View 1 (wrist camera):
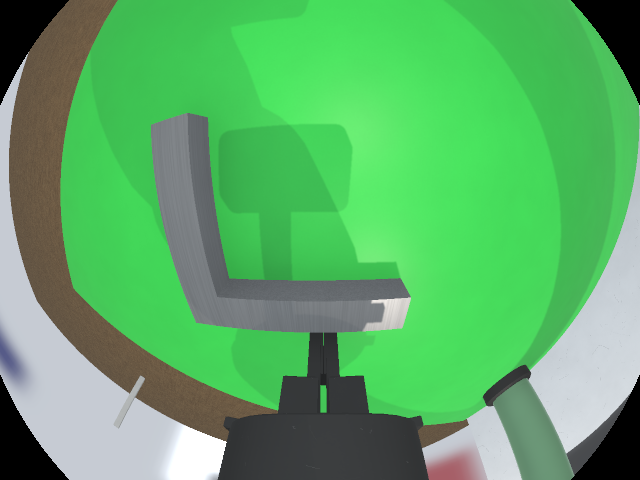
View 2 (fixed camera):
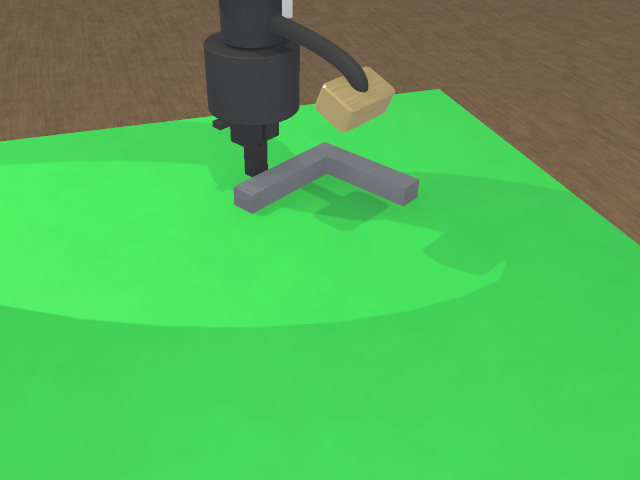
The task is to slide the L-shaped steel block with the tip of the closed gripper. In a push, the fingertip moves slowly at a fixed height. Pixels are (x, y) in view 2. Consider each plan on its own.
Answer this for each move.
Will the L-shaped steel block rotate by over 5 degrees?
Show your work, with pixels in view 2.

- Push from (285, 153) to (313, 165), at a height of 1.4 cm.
Center of mass: (324, 175)
Looking along the push, its line passes 0.2 cm left of the center of mass.
That leaves almost no lever to turn it.
Answer: No

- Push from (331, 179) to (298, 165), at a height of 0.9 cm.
Center of mass: (324, 175)
Looking along the push, its line passes 0.1 cm left of the center of mass.
That leaves almost no lever to turn it.
Answer: No

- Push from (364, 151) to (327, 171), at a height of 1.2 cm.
Center of mass: (324, 175)
Looking along the push, its line passes 0.1 cm right of the center of mass.
That leaves almost no lever to turn it.
Answer: No

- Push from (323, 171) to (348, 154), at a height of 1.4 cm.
Center of mass: (324, 175)
Looking along the push, its line passes 0.1 cm left of the center of mass.
That leaves almost no lever to turn it.
Answer: No

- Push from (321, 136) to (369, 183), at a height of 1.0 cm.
Center of mass: (324, 175)
Looking along the push, its line passes 3.0 cm left of the center of mass.
Pushing on the left turns it clockwise.
Answer: Yes

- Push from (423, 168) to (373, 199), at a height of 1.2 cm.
Center of mass: (324, 175)
Looking along the push, its line passes 6.2 cm left of the center of mass.
Pushing on the left turns it clockwise.
Answer: Yes

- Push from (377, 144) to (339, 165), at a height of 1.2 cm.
Center of mass: (324, 175)
The line of the push goes through the center of mass.
That leaves almost no lever to turn it.
Answer: No

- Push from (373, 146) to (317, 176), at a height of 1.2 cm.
Center of mass: (324, 175)
Looking along the push, its line passes 0.1 cm right of the center of mass.
That leaves almost no lever to turn it.
Answer: No
